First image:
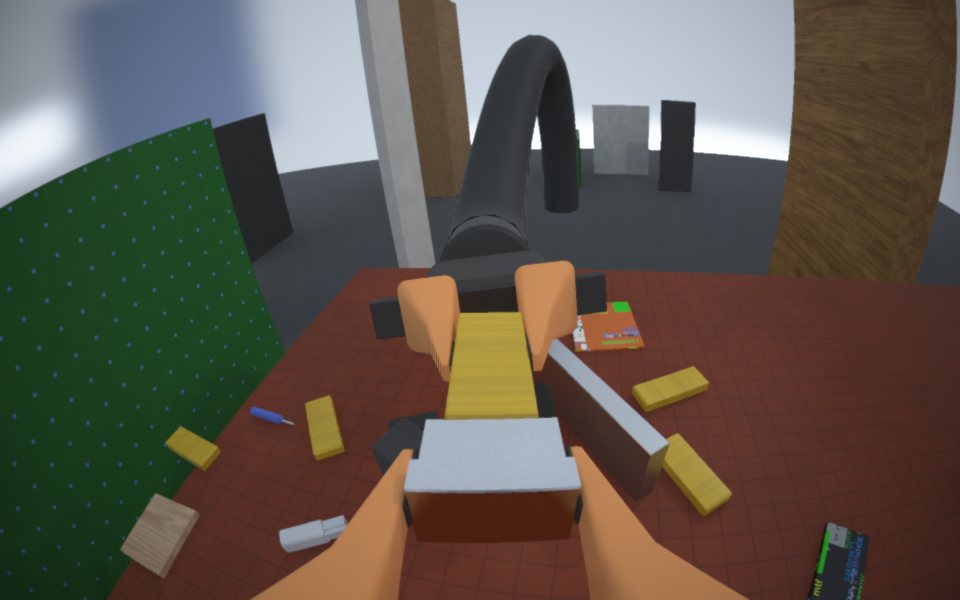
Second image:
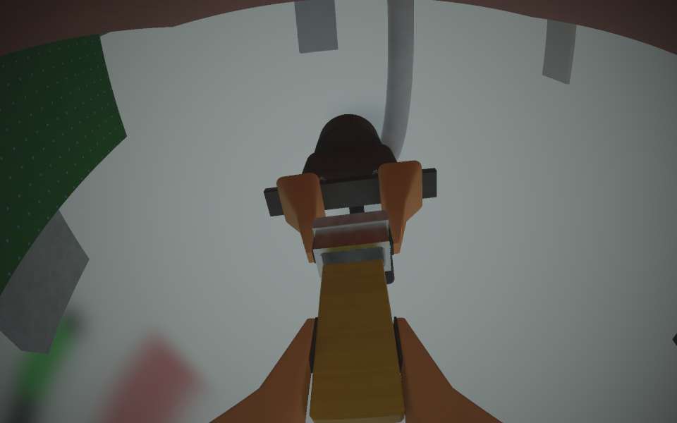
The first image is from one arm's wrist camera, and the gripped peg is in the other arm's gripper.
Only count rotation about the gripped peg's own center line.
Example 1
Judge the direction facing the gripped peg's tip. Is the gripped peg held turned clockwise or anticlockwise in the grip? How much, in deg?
6° clockwise

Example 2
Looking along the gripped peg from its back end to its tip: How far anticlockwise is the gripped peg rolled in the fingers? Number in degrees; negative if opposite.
6

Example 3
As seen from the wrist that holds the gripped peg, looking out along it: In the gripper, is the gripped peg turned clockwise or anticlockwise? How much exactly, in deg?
6° anticlockwise
